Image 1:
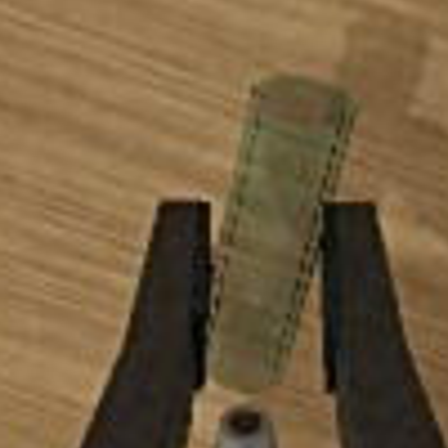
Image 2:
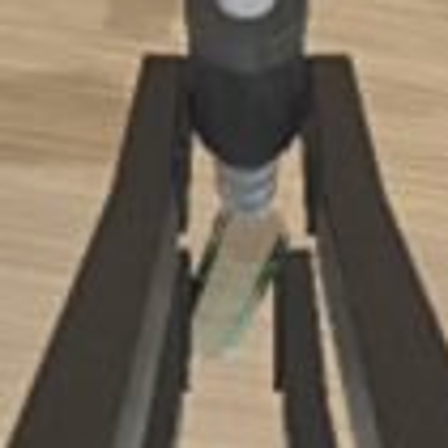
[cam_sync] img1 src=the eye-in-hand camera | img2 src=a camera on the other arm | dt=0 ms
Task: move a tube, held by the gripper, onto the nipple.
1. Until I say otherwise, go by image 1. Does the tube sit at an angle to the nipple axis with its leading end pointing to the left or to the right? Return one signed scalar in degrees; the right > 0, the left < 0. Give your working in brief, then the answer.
Leading end at [240, 360]
30 mm back along its center line: [279, 203]
If it were straight, that would be at [240, 199]
The difference has a component of 39.0 px to the right
At about 7.26 px/mm, that's 39.0 / 7.26 = 5.4 mm
Its back end leans asin(5.4 / 30) = 10° that way, so its leading end points to the left
=> -10
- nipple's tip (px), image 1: [245, 422]
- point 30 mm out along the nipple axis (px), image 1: [246, 273]
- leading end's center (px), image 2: [251, 233]
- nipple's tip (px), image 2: [246, 199]
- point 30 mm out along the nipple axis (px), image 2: [246, 269]
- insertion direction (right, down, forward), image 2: [-0.05, -0.60, -0.80]
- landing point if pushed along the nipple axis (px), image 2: [251, 199]
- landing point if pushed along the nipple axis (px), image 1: [240, 423]
